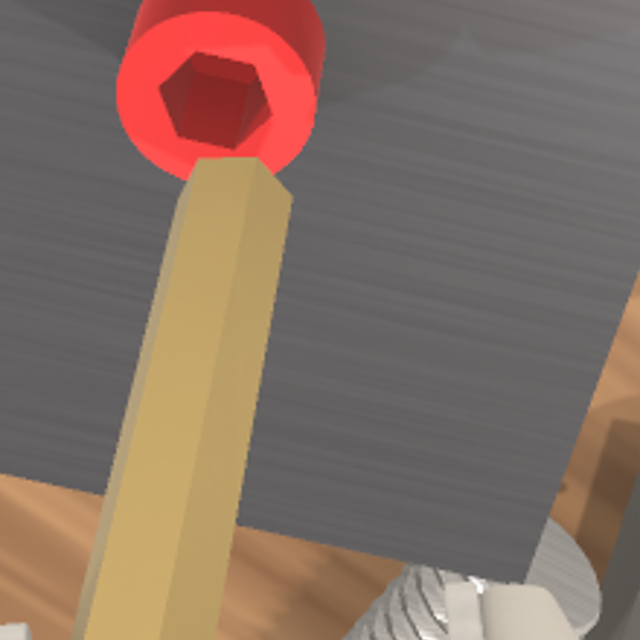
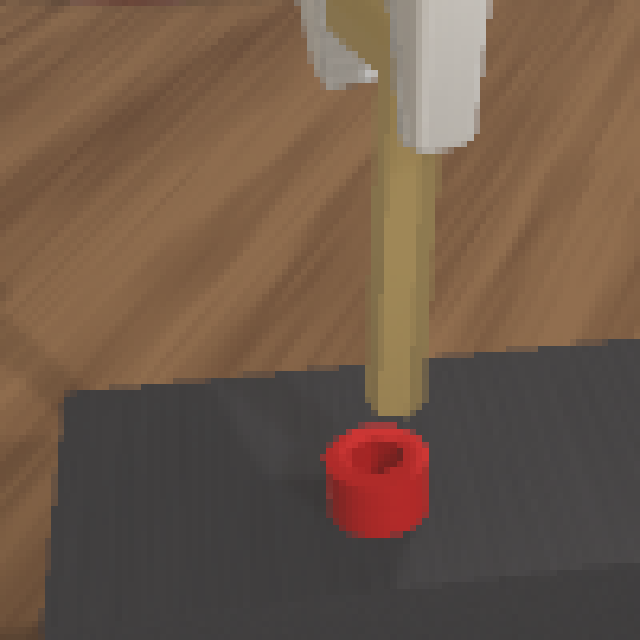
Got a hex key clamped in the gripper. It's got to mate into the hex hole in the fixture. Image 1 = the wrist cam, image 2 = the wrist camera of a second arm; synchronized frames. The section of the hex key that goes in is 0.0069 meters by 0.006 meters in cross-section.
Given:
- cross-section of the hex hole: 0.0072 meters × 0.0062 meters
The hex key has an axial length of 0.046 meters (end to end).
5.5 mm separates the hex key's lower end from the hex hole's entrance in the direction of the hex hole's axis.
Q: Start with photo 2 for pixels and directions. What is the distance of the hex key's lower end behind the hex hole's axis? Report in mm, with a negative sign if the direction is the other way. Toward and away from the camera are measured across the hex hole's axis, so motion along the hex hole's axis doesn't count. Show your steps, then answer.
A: Photo 2: tip at (394, 403), hex hole at (376, 456)
Photo 1: tip at (235, 194), hex hole at (215, 101)
Let g be the gap along the axis, d the offset away from photo 2's camera, and s the offset to the right in photo 2
s ≈ 2.5 mm
In photo 2 it looks 6.0 mm out along the axis: 0.79 g + 0.61 d = 6.0
In photo 1 it looks 2.5 mm across the axis (right is positive): 1.0 d - 0.05 s = 2.5
Solving: g = 5.6 mm, d = 2.6 mm
Final answer: 2.6
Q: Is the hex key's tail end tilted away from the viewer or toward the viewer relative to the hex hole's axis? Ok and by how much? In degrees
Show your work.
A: If it were straight, the hex key would be seen about 54° from end-on
It's seen about 55° from end-on
Its tail end leans 55 - 54 = 1° away from the viewer, so its tip points toward the viewer
Final answer: Away, 1°
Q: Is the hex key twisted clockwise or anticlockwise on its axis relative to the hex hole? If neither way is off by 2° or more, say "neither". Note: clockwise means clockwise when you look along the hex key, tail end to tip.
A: Anticlockwise
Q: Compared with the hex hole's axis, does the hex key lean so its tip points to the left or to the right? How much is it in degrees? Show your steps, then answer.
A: Tip at (394, 403)
30 mm back along its center line: (405, 174)
If it were straight, that would be at (382, 176)
The difference has a component of 23.2 px to the right
At about 9.38 px/mm, that's 23.2 / 9.38 = 2.5 mm
Its tail end leans asin(2.5 / 30) = 5° that way, so its tip points to the left
Final answer: Left, 5°
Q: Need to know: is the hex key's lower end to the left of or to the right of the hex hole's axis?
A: Right
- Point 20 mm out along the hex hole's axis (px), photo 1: (170, 288)
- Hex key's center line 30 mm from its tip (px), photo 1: (157, 565)
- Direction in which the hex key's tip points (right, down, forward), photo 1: [0.09, -0.61, 0.79]
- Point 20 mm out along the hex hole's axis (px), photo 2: (367, 313)
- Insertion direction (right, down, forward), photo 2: [0.01, 0.82, 0.57]
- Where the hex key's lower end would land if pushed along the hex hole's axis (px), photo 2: (396, 441)
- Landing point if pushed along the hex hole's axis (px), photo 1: (246, 146)
